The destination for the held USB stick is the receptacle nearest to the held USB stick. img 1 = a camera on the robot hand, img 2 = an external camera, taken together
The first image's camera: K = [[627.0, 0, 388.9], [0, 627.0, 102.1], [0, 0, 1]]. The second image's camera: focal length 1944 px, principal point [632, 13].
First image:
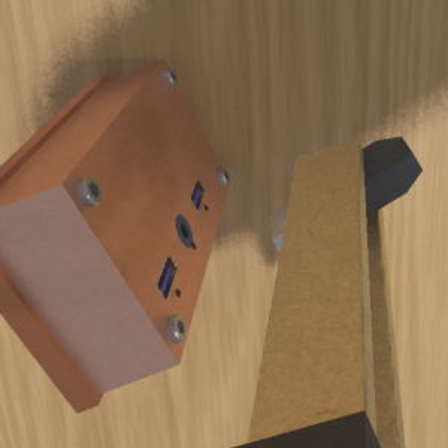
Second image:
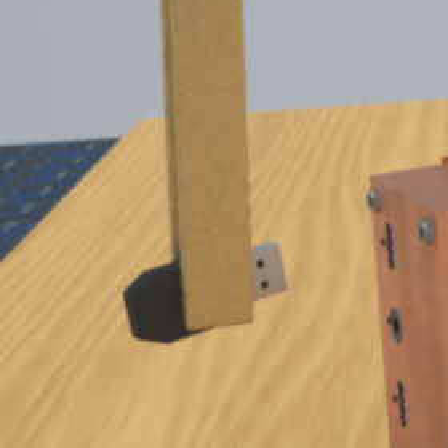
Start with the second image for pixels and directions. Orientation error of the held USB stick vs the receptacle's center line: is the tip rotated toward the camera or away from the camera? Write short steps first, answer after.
If it were straight, the held USB stick would be seen about 76° from end-on
It's seen about 71° from end-on
Its tail end leans 76 - 71 = 5° toward the camera, so its tip points away from the camera
Answer: Away

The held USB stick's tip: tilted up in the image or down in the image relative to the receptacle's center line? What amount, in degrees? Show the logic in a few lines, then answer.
Tip at [280, 265]
30 mm back along its center line: [163, 305]
If it were straight, that would be at [156, 286]
The difference has a component of 19.6 px down in the image
At about 4.26 px/mm, that's 19.6 / 4.26 = 4.6 mm
Its tail end leans asin(4.6 / 30) = 9° that way, so its tip points up in the image
Answer: Up, 9 deg

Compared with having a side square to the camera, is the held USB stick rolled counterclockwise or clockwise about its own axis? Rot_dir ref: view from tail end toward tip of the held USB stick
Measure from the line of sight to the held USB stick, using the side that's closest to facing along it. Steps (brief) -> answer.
Across its tip, its midline runs from [275, 242] to [285, 288]
Square to the camera, that would run from [272, 241] to [287, 288]
So it's rolled about 18° clockwise
Answer: Clockwise
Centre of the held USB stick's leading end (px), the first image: [275, 235]
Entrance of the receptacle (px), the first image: [167, 277]
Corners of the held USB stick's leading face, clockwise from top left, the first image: [269, 216], [279, 230], [282, 255], [271, 241]
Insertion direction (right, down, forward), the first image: [-0.93, 0.36, 0.03]
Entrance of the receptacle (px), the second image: [390, 246]
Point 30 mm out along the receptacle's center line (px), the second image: [272, 266]
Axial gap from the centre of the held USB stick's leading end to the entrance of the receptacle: 28.2 mm
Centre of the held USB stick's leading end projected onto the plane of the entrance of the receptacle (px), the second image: [390, 246]
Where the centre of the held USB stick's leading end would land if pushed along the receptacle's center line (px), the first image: [167, 276]
